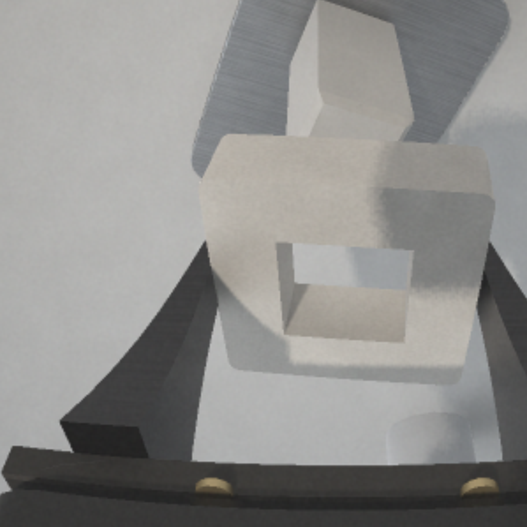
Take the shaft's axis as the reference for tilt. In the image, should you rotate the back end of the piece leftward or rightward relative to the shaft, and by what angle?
Rightward, 7°
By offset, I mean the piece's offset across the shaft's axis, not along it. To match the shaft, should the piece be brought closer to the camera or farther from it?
Closer
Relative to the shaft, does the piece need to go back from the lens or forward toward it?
Forward toward the lens, 2.3 mm.
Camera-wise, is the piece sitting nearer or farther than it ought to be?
farther
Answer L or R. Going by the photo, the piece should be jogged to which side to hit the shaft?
R
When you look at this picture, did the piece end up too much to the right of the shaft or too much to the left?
left
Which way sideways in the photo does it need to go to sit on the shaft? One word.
right
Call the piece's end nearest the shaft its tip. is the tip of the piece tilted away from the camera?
yes
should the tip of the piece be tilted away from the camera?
no
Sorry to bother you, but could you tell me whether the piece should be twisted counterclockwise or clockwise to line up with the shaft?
Clockwise
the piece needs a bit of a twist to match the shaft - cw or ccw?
cw
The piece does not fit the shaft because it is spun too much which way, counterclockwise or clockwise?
counterclockwise
